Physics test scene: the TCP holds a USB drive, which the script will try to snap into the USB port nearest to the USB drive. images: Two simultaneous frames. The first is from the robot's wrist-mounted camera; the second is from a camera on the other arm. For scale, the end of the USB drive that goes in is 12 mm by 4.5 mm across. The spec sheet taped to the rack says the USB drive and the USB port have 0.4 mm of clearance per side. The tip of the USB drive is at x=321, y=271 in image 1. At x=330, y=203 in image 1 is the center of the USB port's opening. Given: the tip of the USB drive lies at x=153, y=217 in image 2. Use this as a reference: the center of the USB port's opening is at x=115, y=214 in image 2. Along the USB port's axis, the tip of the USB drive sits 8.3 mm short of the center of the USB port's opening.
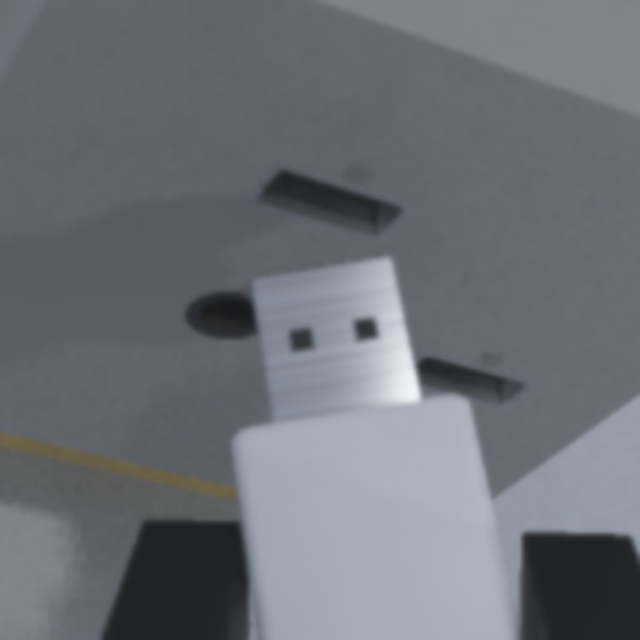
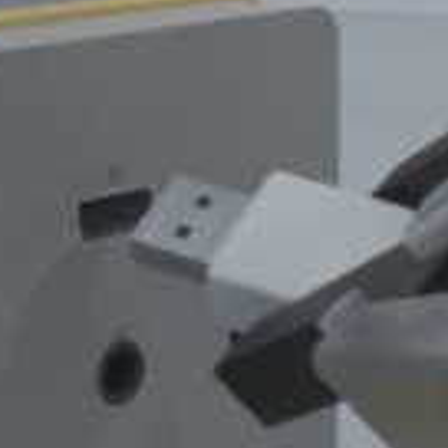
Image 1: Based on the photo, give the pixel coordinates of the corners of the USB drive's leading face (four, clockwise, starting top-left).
x=249, y=276, x=392, y=253, x=389, y=267, x=251, y=289
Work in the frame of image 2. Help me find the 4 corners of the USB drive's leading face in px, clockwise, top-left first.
x=174, y=171, x=177, y=197, x=131, y=263, x=127, y=237
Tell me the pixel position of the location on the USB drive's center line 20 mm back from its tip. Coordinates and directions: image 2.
x=303, y=264
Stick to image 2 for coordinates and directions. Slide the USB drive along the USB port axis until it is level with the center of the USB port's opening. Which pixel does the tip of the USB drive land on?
x=105, y=208
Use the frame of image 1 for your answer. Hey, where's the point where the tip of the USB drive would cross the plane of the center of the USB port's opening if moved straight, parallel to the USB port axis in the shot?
x=318, y=191
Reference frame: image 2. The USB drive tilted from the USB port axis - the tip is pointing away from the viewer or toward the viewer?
Toward
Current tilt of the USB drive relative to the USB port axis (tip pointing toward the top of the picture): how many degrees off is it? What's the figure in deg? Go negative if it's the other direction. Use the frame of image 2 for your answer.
7
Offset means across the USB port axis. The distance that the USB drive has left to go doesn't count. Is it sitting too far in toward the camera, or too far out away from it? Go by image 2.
Too far in toward the camera
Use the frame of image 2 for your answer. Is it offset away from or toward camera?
Toward
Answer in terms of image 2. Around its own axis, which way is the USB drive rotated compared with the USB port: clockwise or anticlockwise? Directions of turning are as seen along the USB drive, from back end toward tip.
Anticlockwise
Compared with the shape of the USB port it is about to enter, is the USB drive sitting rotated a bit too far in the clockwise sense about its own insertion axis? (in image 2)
No
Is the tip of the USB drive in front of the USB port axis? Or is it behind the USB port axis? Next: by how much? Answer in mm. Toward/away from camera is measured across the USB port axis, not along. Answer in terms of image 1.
In front, 1.9 mm
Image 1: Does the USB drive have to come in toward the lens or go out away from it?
out
